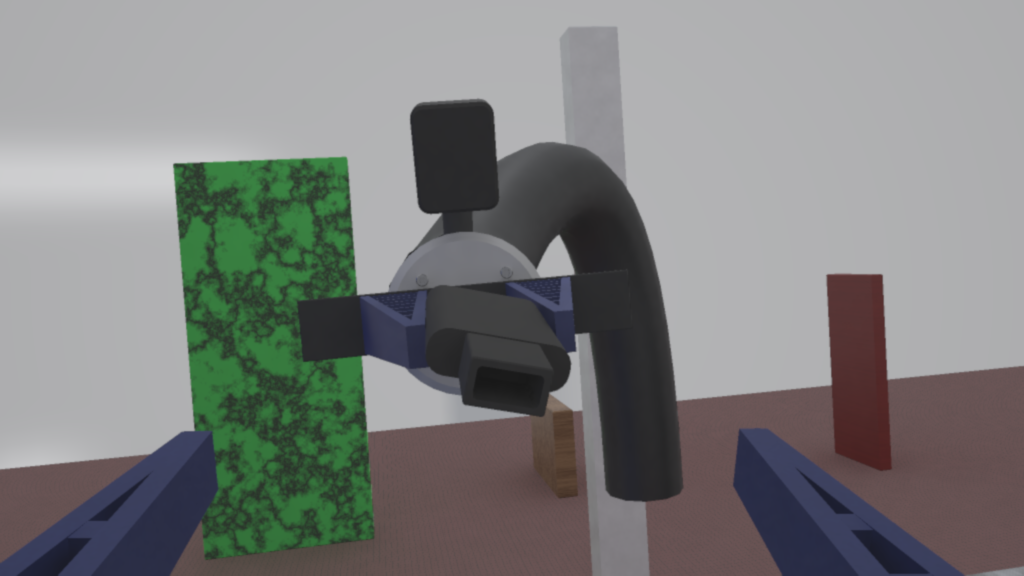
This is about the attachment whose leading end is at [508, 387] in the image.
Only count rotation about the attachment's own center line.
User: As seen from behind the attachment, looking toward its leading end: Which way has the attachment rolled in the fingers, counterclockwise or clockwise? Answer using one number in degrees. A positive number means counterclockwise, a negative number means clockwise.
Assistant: 16
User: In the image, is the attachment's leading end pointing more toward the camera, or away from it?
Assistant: toward
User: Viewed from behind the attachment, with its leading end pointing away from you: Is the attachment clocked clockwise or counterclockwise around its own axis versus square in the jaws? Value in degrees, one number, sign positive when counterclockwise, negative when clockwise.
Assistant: 16
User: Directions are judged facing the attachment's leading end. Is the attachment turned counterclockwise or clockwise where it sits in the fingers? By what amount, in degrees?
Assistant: clockwise, 16 degrees
